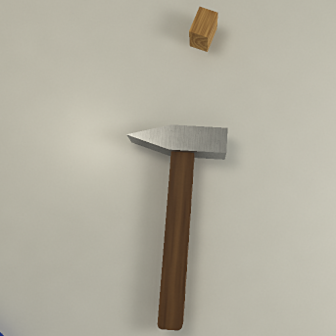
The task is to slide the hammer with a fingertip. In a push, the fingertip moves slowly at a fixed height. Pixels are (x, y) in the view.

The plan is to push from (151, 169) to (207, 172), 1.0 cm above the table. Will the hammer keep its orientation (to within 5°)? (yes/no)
no
